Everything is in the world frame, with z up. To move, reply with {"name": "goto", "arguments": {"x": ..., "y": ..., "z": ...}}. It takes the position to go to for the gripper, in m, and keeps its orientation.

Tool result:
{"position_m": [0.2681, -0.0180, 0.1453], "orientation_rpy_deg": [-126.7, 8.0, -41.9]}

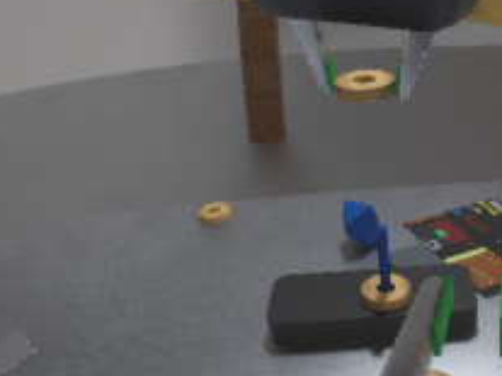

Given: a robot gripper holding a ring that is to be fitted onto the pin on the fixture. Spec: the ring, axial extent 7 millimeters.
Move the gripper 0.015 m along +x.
{"name": "goto", "arguments": {"x": 0.2831, "y": -0.0180, "z": 0.1453}}
